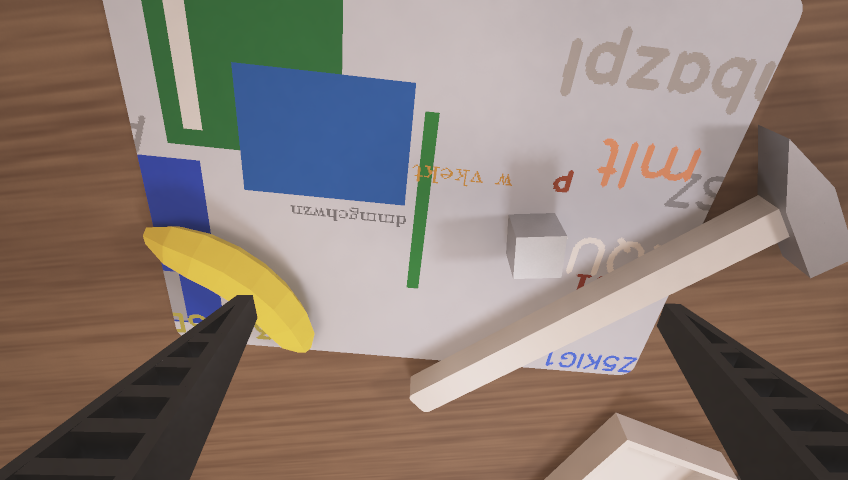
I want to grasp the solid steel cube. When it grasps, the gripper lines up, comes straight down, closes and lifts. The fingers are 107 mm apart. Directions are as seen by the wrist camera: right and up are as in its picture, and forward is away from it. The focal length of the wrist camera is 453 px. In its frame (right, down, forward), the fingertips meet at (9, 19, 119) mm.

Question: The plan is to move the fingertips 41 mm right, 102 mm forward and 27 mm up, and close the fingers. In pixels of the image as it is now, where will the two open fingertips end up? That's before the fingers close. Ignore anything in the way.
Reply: (418, 219) and (636, 224)

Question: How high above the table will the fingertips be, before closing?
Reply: 6 mm

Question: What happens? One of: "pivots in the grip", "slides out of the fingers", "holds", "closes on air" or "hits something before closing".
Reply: holds

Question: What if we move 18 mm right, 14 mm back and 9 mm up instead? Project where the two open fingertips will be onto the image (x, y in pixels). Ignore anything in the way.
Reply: (311, 278) and (769, 287)

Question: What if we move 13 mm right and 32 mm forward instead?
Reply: (329, 292) and (649, 299)
